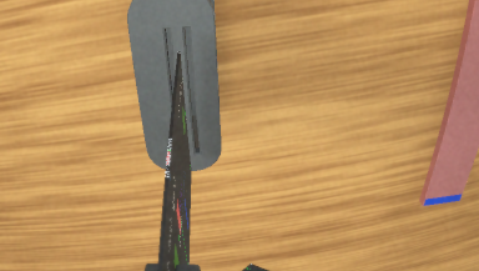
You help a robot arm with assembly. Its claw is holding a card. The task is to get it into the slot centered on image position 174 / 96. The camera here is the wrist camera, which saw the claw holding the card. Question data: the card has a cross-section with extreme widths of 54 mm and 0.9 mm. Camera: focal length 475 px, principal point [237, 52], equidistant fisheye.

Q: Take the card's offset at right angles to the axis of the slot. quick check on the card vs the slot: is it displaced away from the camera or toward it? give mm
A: away from the camera, 2.7 mm
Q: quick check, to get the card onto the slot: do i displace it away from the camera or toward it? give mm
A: toward the camera, 2.7 mm
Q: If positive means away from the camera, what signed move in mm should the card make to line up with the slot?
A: -2.7 mm
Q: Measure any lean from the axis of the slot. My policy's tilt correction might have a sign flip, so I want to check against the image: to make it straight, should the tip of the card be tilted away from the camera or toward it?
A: The tip should be tilted away from the camera.
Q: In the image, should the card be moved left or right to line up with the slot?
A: Left
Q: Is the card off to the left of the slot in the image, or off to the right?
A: It's off to the right.
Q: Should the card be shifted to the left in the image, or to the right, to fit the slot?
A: It should be shifted to the left.
